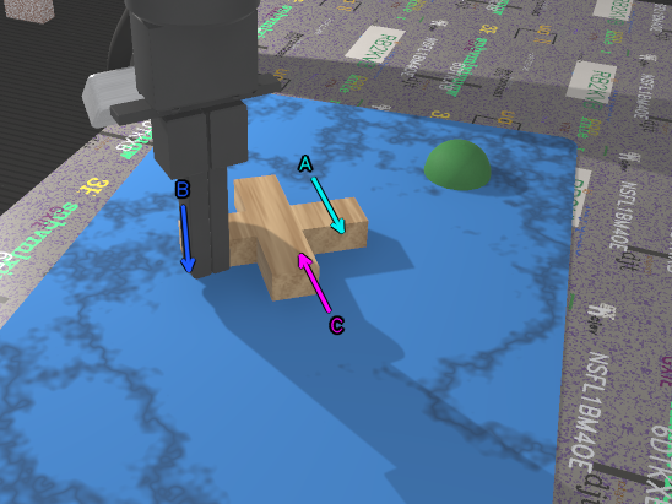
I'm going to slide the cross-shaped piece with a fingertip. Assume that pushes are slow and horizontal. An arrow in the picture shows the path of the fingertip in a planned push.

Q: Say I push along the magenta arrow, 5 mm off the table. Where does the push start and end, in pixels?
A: From (328, 310) to (301, 255)

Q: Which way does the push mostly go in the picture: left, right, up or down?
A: up

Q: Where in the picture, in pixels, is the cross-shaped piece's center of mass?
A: (273, 233)

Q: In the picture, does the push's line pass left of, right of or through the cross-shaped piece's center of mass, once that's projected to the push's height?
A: Right of it

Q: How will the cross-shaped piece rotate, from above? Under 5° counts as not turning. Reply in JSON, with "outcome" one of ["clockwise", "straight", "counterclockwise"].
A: {"outcome": "counterclockwise"}
